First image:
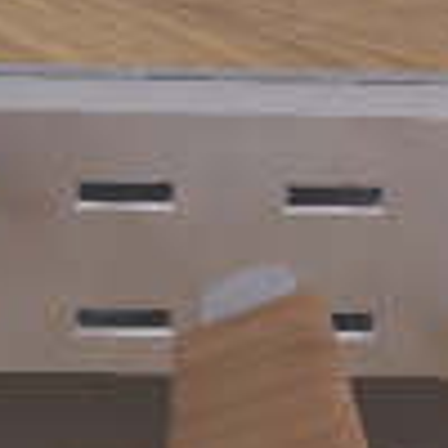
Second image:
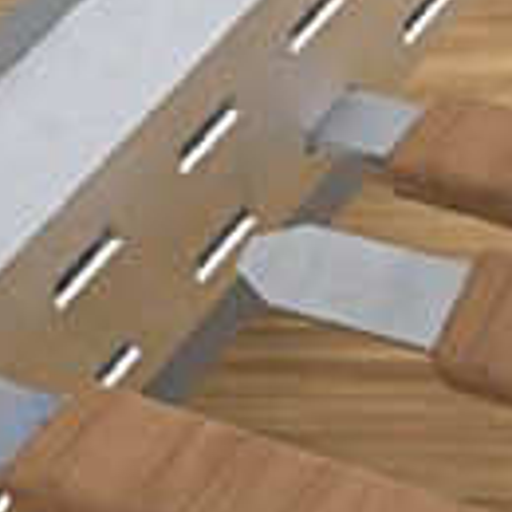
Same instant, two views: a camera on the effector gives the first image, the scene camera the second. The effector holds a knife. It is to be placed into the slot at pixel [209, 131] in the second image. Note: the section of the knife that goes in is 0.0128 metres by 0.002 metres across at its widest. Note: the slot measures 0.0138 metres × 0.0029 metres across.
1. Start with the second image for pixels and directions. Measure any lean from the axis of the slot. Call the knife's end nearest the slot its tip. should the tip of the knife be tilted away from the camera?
no
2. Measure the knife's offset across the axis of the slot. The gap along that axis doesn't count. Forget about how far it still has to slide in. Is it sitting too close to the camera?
Yes
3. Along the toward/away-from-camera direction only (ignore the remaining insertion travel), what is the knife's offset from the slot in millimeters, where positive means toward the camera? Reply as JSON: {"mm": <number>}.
{"mm": 4}
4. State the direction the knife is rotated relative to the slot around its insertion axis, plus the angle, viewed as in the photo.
counterclockwise, 22.1°
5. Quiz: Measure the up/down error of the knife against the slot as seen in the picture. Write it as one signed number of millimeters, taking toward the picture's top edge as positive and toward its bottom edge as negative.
-15 mm
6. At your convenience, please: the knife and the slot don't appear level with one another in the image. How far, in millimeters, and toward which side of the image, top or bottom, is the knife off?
Toward the bottom, 15 mm
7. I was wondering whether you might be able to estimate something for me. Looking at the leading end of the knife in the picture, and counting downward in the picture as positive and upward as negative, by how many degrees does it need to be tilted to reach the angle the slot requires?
-1.6°
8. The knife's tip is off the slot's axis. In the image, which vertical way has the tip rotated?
Down
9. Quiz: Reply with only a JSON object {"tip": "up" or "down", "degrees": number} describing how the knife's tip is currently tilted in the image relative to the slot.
{"tip": "down", "degrees": 1.6}
